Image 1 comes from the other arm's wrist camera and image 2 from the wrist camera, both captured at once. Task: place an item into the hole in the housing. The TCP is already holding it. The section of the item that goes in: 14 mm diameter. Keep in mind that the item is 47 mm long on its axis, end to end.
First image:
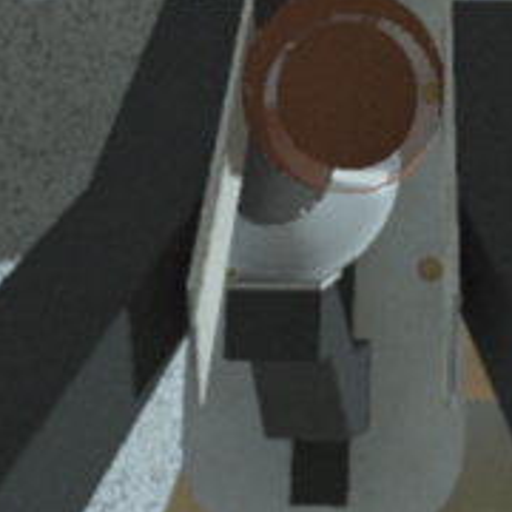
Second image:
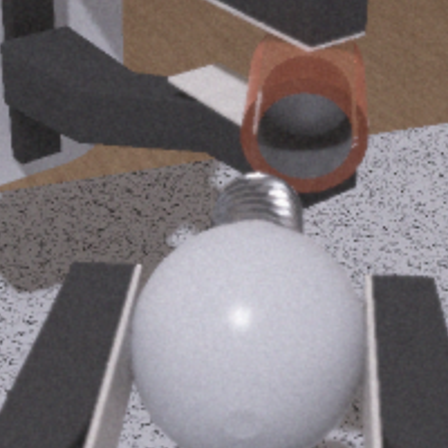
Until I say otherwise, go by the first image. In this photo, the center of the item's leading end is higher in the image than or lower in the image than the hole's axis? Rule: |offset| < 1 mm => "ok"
lower
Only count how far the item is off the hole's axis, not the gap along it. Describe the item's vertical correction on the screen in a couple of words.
Move it up
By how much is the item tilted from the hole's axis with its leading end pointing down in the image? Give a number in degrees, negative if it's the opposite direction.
+1
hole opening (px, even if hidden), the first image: [351, 102]
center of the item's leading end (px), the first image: [267, 163]
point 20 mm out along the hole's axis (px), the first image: [356, 112]
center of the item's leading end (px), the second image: [258, 210]
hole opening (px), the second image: [304, 136]
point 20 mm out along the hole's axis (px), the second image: [301, 205]
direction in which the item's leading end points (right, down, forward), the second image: [-0.01, -0.39, 0.92]
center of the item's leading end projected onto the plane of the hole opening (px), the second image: [260, 189]
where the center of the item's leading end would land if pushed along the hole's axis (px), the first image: [262, 162]
